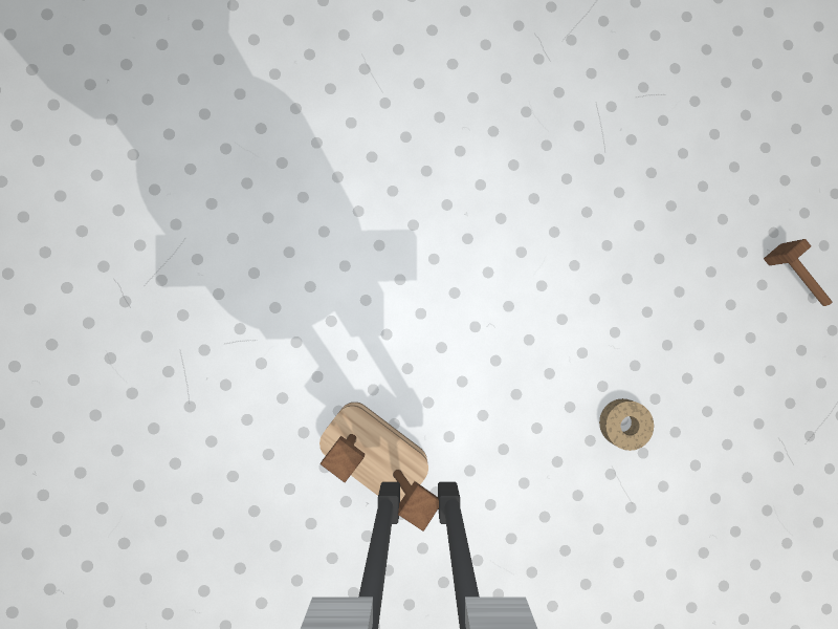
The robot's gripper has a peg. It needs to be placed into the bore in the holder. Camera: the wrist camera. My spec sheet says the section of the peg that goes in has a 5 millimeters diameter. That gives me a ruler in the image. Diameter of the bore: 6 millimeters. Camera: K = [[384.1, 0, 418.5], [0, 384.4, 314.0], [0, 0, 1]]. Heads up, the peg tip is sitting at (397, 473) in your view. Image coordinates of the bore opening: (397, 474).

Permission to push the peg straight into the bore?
Not yet. Swing the peg's tail end 15 degrees left, pivoting on its tip. Move the peg 1.6 mm to the far side. Then guide it straight in.
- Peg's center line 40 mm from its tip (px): (418, 504)
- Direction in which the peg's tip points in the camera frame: [-0.30, 0.03, 0.95]
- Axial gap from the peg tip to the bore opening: 3.5 mm
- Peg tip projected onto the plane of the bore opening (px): (397, 471)
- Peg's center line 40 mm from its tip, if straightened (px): (396, 507)
